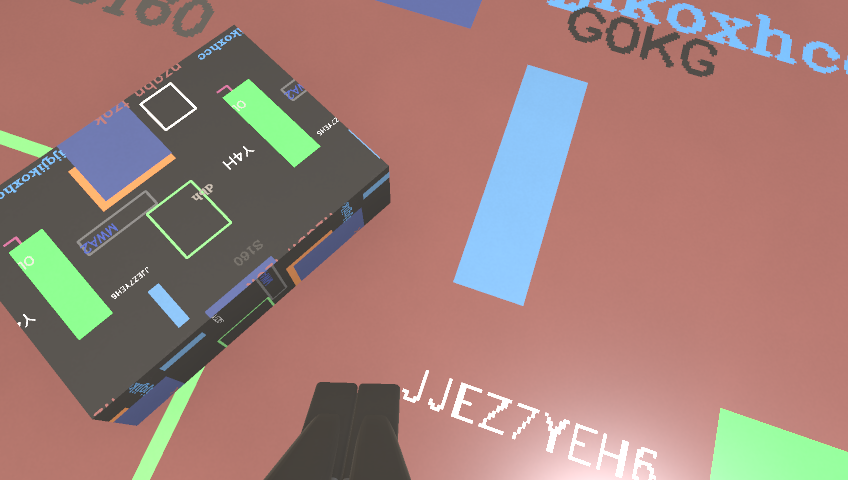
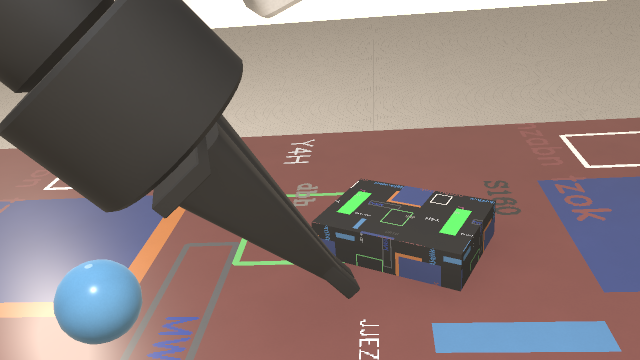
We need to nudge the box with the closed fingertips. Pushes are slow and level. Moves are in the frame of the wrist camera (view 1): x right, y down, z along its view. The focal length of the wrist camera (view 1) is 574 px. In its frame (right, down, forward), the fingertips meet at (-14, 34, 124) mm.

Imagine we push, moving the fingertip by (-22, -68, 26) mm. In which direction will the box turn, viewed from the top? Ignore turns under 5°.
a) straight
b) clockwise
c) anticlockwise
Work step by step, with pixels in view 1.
The push goes from (358, 397) to (283, 110).
In view 1, it goes mostly up.
The center of mass is at (188, 212). Projected to the push's height, it's at (183, 206).
The push's line passes right of the center of mass.
Pushing up, right of the center of mass, turns it counterclockwise.
Answer: c

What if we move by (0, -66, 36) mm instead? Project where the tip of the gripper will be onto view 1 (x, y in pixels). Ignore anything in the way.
(373, 126)
